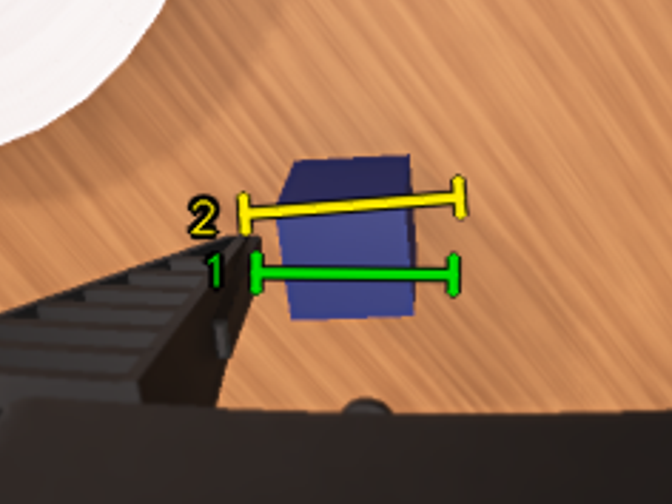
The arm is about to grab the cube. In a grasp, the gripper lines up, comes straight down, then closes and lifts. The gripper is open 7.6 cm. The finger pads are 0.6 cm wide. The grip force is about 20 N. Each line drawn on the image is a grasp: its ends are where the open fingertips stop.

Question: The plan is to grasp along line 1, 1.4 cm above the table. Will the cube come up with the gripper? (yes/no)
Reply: yes
